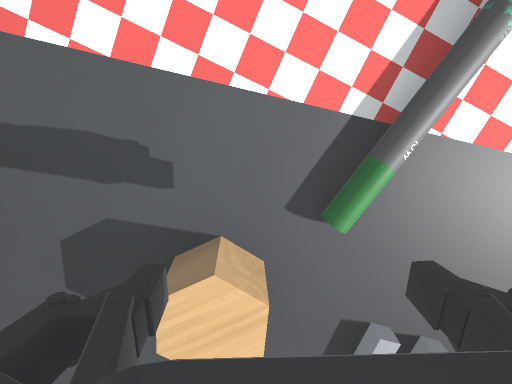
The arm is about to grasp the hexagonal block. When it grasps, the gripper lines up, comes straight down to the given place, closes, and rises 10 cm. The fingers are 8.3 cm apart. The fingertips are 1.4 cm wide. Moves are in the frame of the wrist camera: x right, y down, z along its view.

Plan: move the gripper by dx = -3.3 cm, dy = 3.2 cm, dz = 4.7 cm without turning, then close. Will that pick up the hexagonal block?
Yes
